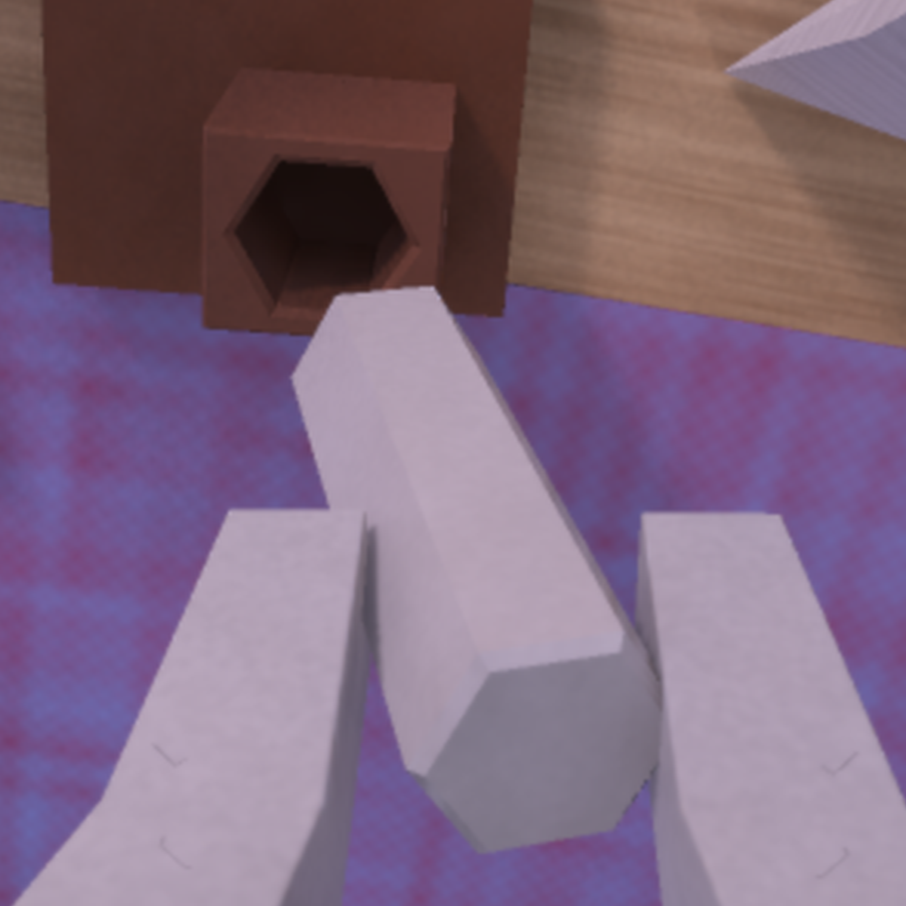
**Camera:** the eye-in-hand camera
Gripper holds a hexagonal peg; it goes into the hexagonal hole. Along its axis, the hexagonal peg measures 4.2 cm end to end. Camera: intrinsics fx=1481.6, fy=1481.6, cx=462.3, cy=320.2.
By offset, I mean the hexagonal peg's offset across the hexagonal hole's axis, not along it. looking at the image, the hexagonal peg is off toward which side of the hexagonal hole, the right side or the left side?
the right side

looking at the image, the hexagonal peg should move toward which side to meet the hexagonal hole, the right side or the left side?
the left side

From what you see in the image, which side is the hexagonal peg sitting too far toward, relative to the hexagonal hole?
The right

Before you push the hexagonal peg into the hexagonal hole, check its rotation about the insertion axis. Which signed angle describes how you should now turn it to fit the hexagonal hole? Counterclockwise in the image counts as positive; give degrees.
-5°

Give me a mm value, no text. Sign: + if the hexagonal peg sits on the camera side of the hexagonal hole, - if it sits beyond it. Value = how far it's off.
-2.9

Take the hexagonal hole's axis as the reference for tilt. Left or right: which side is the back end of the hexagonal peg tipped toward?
Right

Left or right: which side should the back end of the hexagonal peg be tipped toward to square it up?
Left
